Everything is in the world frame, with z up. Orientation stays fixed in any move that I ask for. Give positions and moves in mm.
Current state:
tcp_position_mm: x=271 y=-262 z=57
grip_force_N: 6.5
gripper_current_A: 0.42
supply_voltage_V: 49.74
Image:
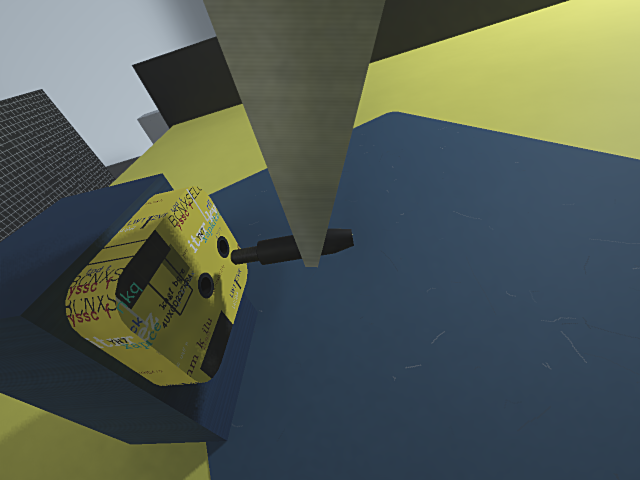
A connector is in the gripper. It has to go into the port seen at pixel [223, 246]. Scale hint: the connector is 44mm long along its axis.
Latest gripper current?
0.42 A
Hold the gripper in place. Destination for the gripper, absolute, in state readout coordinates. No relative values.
x=271 y=-262 z=57
